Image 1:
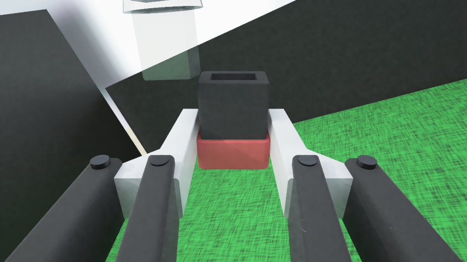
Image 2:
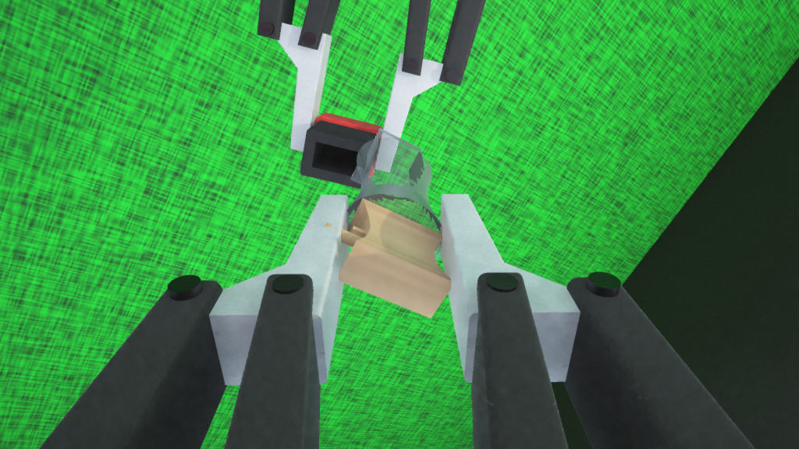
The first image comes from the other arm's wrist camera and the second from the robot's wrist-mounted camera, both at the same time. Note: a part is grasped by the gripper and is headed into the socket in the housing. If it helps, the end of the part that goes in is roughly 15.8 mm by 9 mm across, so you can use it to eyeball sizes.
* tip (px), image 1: (173, 77)
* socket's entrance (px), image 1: (233, 76)
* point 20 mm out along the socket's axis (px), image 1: (233, 15)
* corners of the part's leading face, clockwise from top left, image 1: (145, 80), (158, 75), (199, 74), (189, 79)
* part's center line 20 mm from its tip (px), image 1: (163, 9)
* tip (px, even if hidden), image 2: (394, 148)
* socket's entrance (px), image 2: (336, 159)
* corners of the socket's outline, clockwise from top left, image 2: (316, 141), (360, 152), (355, 177), (311, 166)
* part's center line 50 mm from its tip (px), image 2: (394, 209)
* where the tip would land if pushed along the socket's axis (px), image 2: (394, 147)
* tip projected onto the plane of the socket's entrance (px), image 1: (173, 83)

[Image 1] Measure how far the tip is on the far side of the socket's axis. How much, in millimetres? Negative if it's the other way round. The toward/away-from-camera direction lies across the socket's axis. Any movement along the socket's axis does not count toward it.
-7

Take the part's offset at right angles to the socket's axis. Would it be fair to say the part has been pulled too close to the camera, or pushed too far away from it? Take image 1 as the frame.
pulled

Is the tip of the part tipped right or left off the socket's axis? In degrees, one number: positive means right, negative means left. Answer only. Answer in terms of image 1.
3

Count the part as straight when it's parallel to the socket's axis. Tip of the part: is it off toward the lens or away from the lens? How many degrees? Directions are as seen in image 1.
Toward the lens, 6°

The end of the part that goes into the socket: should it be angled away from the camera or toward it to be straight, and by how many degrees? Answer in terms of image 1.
Away from the camera, 6°

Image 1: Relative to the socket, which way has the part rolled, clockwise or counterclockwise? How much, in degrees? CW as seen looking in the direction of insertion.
clockwise, 14°

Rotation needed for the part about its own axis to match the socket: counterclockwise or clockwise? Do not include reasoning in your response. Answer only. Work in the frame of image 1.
counterclockwise

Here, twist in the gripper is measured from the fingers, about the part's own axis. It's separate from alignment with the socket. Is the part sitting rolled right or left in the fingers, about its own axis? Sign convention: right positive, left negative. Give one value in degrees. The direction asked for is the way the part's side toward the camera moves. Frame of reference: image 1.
-27

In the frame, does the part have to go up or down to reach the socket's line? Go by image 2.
It has to go down in the frame.
